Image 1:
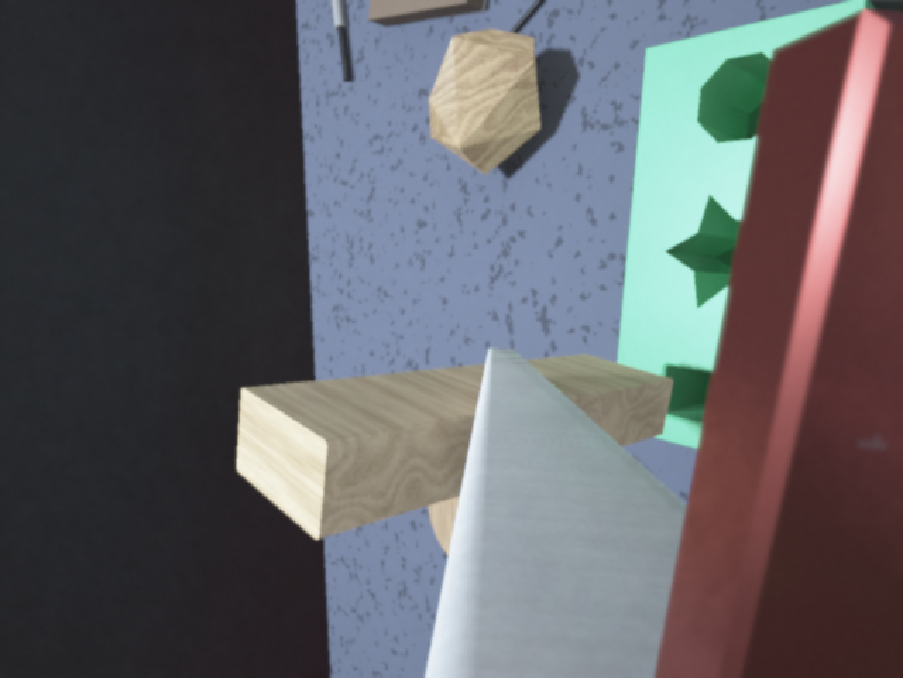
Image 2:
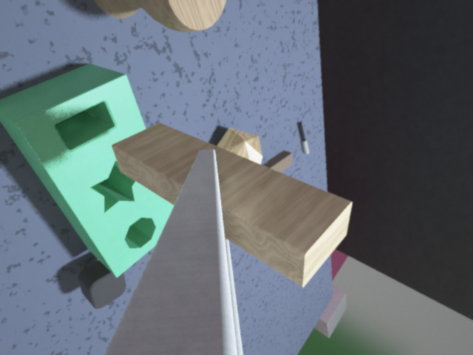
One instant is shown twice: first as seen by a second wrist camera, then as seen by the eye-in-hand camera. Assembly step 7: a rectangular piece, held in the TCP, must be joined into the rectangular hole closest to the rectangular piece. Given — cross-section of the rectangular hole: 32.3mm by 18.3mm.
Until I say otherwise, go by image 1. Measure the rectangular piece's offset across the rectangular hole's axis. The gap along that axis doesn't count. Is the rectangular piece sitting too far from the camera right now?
Yes

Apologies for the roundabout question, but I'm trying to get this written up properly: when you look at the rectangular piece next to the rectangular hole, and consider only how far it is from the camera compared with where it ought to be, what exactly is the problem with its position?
It's too far from the camera

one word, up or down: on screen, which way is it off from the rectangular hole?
up

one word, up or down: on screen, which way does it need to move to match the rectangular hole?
down

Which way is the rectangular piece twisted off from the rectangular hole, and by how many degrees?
Clockwise, 5°

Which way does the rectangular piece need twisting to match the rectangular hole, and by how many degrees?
Counterclockwise, 5°

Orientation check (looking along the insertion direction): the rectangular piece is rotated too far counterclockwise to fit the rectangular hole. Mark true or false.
False
